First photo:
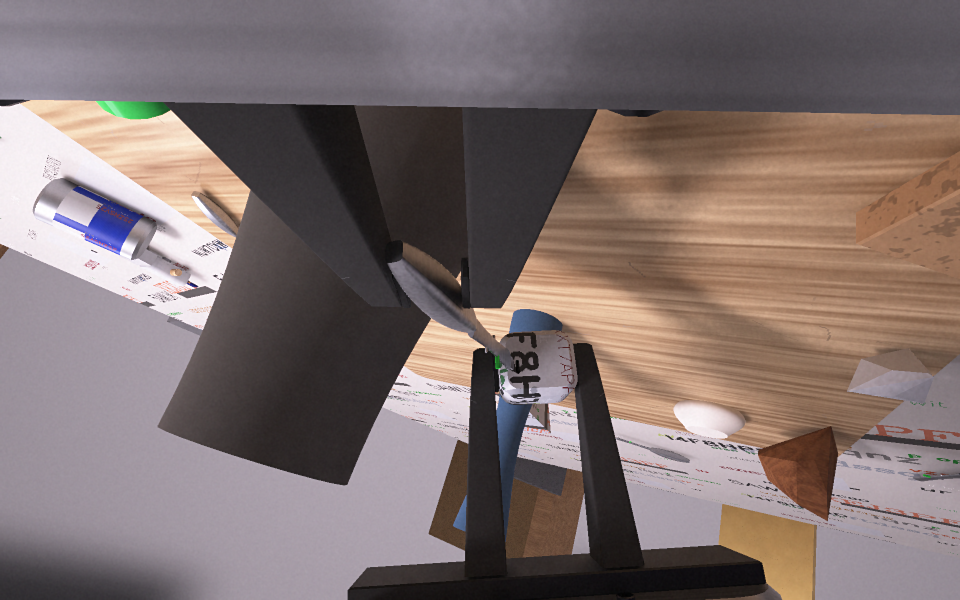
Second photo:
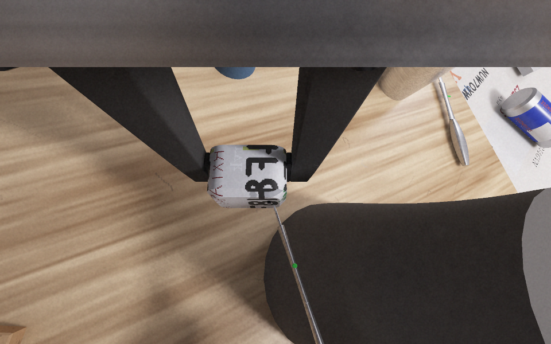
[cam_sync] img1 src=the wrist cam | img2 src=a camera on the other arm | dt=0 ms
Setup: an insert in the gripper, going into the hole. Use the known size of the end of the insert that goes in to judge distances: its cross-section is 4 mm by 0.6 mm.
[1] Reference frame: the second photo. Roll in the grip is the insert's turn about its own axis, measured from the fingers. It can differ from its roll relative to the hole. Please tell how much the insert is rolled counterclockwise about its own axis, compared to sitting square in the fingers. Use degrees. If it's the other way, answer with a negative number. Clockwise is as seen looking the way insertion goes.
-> 4
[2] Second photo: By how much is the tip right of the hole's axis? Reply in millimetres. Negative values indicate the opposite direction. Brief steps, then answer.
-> Tip at (273, 205), hole at (269, 202)
Gap along the axis ≈ 1.0 mm
Pushed straight in, it lands at (273, 202)
Its miss has a component of 4.5 px right
Scale that way ≈ 3.11 px/mm
Offset = 4.5 / 3.11 = 1.4 mm
Answer: 1.4
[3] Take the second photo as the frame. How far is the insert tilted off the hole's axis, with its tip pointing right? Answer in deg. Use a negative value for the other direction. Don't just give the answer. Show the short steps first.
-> Tip at (273, 205)
30 mm back along its center line: (306, 302)
If it were straight, that would be at (273, 308)
The difference has a component of 32.9 px right
At about 3.47 px/mm, that's 32.9 / 3.47 = 9.5 mm
Its back end leans asin(9.5 / 30) = 18° that way, so its tip points left
Answer: -18
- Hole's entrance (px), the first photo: (517, 366)
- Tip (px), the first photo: (513, 364)
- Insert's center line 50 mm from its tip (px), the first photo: (458, 312)
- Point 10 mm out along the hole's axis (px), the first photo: (520, 358)
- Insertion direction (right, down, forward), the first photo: [-0.01, 0.39, 0.92]
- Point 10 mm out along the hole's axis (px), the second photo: (268, 234)
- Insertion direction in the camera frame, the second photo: [0.00, -0.95, 0.31]
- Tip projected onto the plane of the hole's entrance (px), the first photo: (513, 365)
